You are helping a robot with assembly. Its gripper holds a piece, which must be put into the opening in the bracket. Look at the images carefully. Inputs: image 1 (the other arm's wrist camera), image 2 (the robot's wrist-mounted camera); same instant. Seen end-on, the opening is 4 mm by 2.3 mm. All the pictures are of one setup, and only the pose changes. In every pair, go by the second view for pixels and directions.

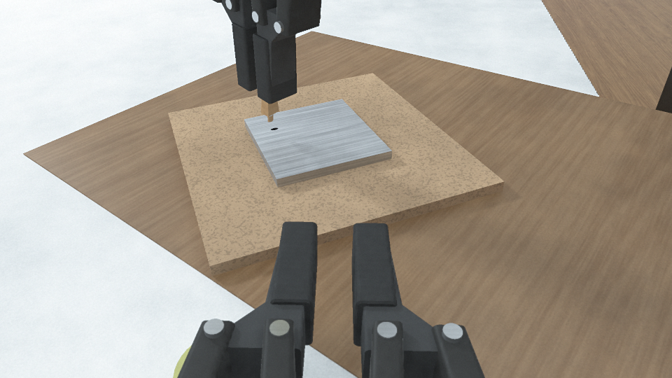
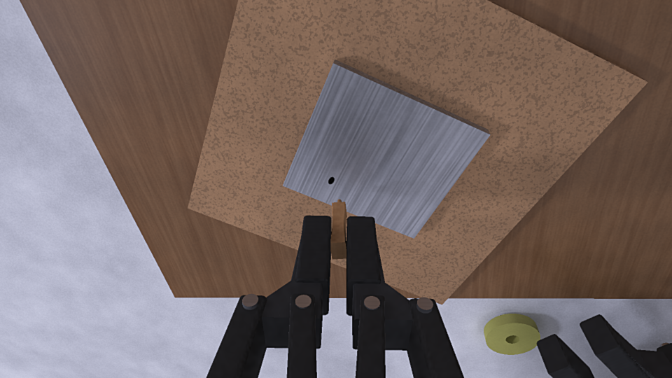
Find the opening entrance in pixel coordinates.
[331, 180]

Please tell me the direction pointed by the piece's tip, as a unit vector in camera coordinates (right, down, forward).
[0.01, -0.57, 0.82]

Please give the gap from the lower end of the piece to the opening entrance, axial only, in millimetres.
8.6 mm

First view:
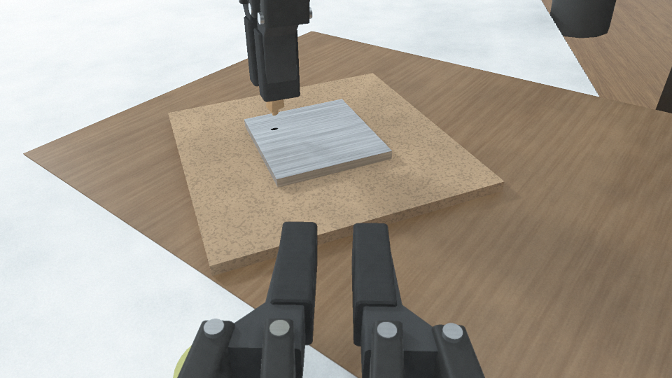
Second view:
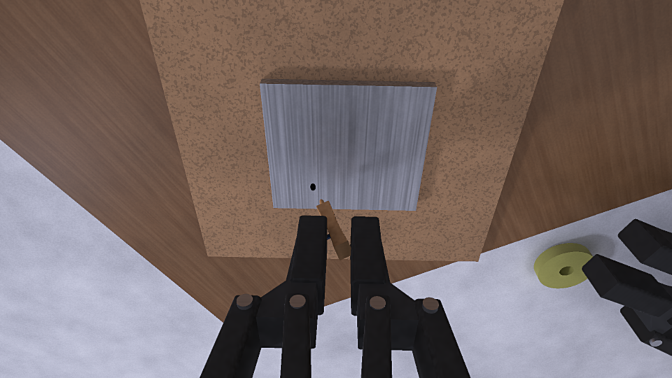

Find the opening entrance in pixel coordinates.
[313, 187]

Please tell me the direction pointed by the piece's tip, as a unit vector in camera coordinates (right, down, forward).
[-0.31, -0.58, 0.76]

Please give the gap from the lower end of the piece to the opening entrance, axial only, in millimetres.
11.0 mm

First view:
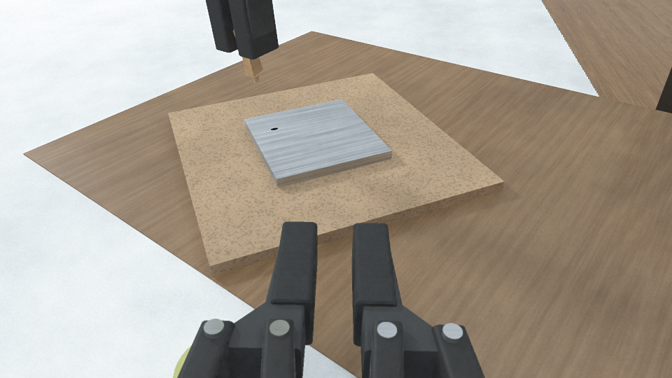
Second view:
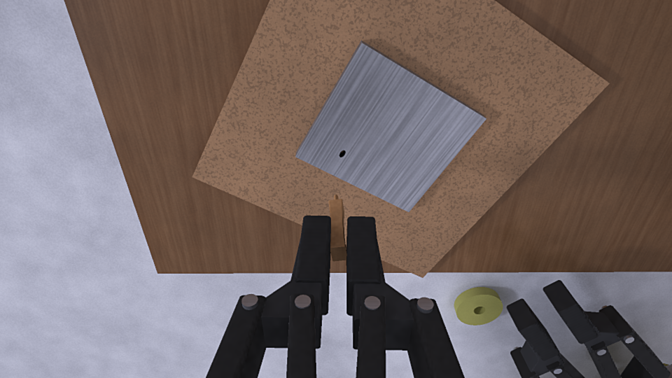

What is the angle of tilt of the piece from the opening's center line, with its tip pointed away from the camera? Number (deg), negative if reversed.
-10.5

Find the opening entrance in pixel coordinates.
[342, 153]

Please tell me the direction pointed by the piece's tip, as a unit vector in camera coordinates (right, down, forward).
[-0.04, -0.69, 0.72]

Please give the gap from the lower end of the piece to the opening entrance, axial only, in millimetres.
28.8 mm

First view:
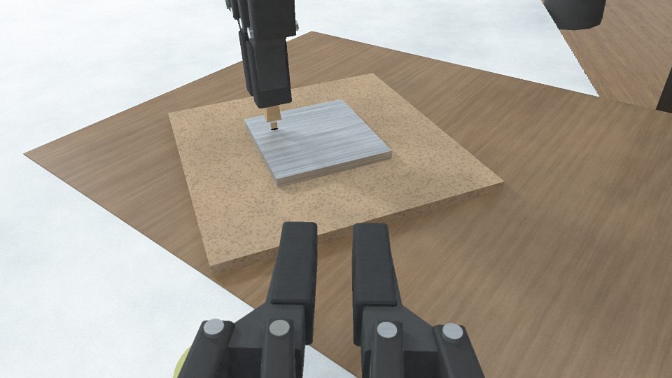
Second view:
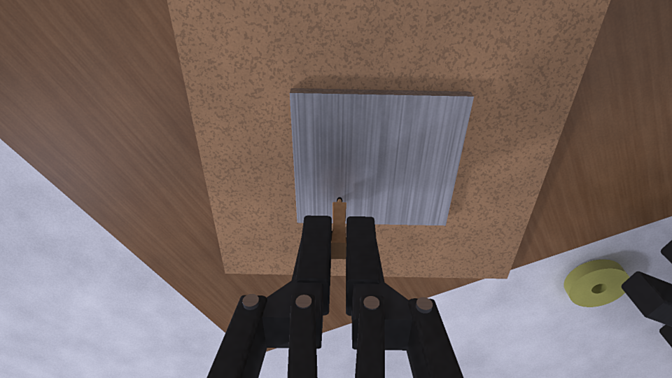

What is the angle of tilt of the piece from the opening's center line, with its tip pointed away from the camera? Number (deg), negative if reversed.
0.0

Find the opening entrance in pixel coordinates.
[339, 200]

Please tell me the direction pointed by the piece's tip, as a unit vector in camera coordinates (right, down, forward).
[0.01, -0.57, 0.82]

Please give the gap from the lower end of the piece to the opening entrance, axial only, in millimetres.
1.0 mm
